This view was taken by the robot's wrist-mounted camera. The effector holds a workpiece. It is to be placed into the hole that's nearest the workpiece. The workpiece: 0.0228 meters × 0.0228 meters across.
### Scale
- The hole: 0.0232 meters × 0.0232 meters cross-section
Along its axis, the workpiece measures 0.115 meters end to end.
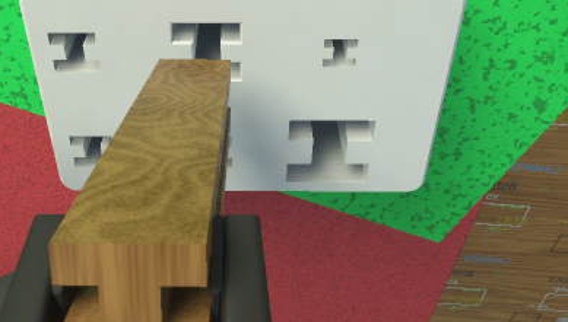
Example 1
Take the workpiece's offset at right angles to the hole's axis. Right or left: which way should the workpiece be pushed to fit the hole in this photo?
It should be pushed to the right.
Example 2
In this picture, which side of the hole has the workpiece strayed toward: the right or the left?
It has strayed toward the left.
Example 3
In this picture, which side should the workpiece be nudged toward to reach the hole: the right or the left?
It should be nudged toward the right.
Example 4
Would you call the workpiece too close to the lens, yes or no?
No
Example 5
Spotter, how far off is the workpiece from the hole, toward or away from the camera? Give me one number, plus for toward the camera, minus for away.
-2.9 mm
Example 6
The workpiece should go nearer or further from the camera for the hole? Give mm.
Nearer, 2.9 mm.
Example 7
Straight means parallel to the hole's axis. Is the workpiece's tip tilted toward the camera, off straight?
No.
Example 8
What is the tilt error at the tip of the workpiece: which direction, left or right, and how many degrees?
Right, 3°
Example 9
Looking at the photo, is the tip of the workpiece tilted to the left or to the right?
To the right.
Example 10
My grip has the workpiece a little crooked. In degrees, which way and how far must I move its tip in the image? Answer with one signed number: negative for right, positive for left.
3°
